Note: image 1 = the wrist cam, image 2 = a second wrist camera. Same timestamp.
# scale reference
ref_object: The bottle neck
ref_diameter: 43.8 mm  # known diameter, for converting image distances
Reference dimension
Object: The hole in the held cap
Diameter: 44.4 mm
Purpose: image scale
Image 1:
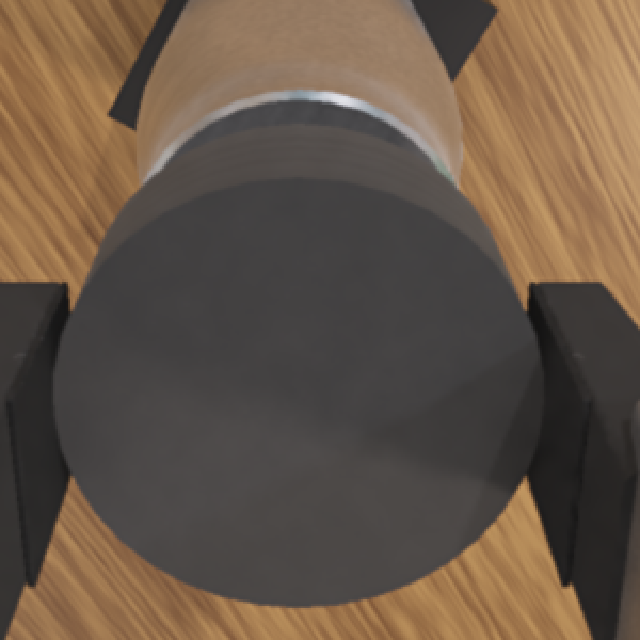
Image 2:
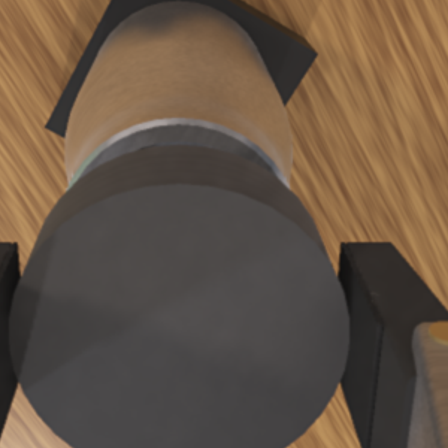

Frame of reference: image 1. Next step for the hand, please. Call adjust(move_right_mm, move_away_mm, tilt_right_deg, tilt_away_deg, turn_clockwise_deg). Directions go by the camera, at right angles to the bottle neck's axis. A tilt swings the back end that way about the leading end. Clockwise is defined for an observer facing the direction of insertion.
adjust(0.1, 0.0, 0, 0, 0)
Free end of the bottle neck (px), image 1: [299, 261]
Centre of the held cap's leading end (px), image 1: [298, 330]
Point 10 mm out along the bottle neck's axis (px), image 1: [299, 292]
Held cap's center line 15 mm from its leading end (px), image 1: [298, 397]
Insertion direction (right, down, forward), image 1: [0.00, -0.39, 0.92]
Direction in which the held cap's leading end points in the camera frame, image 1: [0.00, -0.39, 0.92]
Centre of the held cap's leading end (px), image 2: [179, 287]
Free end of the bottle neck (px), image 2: [178, 236]
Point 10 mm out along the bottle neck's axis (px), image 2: [178, 259]
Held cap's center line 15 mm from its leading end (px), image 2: [179, 335]
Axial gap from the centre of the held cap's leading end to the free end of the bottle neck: 20.5 mm
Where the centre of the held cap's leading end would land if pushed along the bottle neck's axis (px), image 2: [179, 236]
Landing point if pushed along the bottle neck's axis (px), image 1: [298, 261]
